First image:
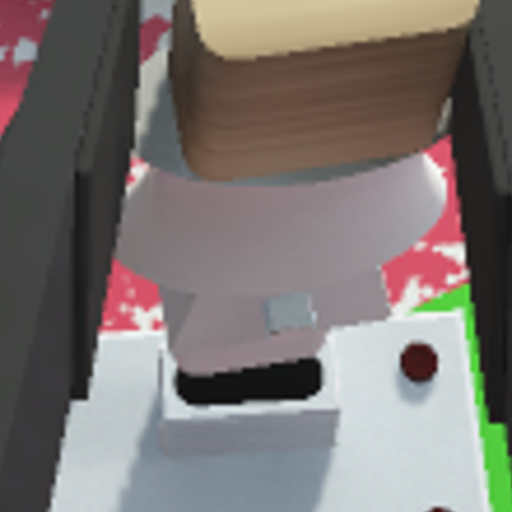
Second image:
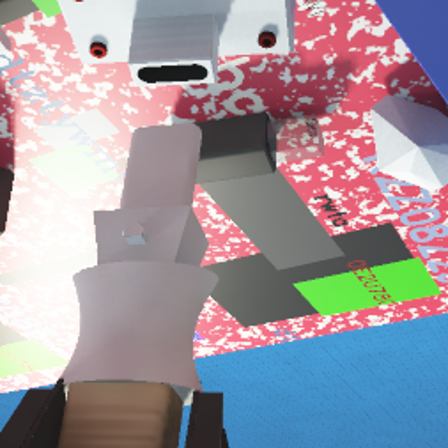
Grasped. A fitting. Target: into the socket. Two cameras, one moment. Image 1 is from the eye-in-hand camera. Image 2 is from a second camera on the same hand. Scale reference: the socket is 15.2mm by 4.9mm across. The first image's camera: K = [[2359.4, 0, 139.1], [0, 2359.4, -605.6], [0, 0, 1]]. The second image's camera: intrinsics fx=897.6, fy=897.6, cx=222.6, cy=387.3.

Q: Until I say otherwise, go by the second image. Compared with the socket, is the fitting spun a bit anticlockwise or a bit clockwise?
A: anticlockwise

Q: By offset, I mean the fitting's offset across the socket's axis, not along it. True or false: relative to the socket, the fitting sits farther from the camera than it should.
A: False

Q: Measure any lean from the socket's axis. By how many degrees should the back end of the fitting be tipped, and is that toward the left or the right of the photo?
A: 3°, toward the right.

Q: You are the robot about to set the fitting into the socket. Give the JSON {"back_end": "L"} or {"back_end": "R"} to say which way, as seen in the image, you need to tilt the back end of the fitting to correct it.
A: {"back_end": "R"}

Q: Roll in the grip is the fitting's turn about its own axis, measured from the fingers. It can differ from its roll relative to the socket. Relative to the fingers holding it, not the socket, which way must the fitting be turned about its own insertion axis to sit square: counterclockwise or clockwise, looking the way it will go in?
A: Clockwise

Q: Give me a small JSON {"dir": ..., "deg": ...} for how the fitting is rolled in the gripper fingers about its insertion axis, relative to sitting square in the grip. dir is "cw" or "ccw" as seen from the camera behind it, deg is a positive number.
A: {"dir": "ccw", "deg": 13}

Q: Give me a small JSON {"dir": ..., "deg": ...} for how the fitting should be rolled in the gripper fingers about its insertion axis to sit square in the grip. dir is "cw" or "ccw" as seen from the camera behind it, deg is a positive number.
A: {"dir": "cw", "deg": 13}
